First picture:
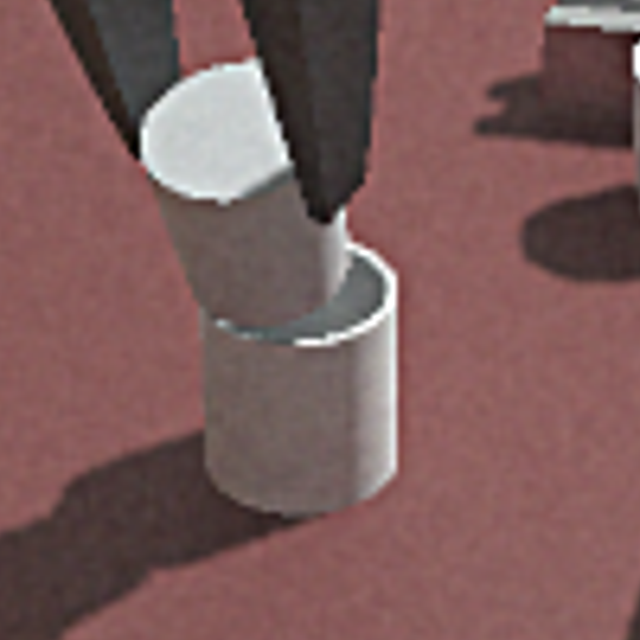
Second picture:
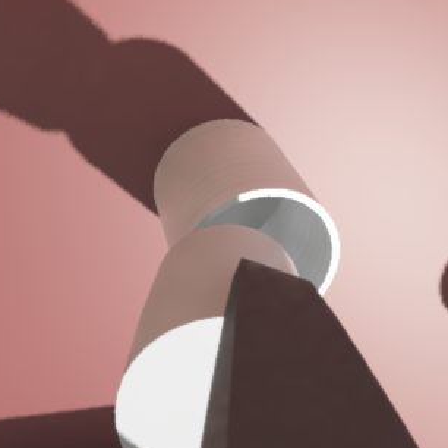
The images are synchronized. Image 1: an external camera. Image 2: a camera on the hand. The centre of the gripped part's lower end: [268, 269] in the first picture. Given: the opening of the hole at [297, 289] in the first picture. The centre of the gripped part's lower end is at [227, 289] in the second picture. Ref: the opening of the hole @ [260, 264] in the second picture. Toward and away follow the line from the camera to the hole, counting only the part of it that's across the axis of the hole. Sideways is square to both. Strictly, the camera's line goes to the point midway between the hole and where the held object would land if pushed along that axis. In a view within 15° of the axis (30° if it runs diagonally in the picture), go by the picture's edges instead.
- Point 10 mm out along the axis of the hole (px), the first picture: [296, 240]
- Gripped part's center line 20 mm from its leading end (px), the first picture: [250, 182]
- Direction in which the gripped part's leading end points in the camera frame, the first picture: [0.15, 0.64, 0.75]
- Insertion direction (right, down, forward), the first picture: [0.03, 0.79, 0.61]
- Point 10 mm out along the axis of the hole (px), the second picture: [275, 294]
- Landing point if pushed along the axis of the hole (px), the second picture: [215, 259]
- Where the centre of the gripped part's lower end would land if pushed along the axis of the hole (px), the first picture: [269, 318]
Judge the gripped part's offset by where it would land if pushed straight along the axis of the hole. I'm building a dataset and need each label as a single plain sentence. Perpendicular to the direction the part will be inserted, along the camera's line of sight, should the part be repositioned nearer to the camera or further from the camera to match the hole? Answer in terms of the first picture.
It should be repositioned further from the camera.
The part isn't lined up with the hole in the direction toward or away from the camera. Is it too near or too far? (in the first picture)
Too near
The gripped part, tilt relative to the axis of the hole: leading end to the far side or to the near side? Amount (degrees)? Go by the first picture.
12° to the far side
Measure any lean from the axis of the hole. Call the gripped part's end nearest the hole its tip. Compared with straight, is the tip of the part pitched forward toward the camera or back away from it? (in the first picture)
The tip is pitched back away from the camera.
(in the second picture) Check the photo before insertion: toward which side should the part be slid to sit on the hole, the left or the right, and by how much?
The right, 8.0 mm
